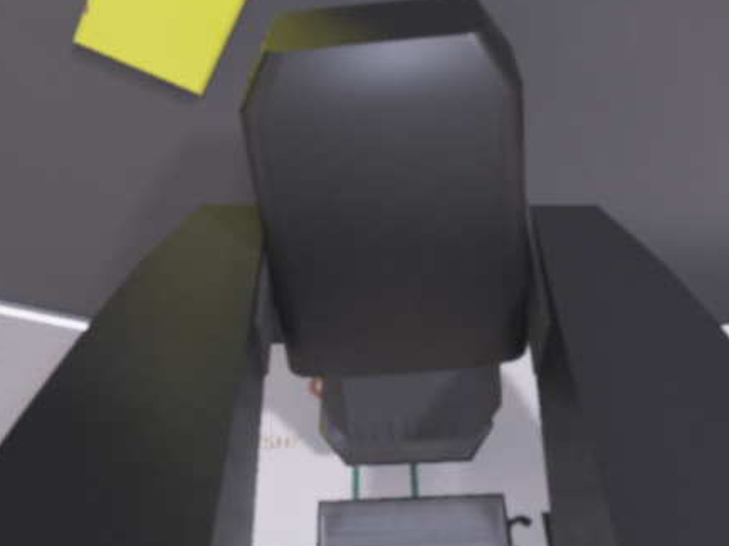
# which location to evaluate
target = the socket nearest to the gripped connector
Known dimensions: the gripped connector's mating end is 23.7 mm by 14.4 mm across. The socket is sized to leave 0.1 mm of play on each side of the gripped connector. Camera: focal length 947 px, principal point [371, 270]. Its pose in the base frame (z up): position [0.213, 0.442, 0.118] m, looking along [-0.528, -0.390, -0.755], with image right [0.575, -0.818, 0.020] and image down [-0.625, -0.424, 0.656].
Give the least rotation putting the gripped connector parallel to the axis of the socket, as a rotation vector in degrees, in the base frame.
[5, -7, -4]
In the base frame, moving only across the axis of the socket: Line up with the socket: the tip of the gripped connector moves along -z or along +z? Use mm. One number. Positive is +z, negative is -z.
-4.3
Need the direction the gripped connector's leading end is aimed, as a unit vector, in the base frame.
[-0.75, -0.65, 0.15]
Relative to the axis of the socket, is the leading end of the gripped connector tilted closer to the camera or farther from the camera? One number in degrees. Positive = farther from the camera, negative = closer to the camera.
-8
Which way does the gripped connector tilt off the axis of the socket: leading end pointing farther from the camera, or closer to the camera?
Closer
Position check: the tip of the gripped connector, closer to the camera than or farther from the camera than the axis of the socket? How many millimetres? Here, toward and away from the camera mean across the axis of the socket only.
Closer, 4.2 mm
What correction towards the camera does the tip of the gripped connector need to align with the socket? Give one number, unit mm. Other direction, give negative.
-4.2
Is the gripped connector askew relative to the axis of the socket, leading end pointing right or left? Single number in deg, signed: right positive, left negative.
4
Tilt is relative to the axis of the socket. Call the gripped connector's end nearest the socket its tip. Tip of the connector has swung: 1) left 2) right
2
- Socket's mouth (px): [406, 420]
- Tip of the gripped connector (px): [413, 405]
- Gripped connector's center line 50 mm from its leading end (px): [377, 50]
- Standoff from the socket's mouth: 8.2 mm
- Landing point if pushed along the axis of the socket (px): [414, 443]
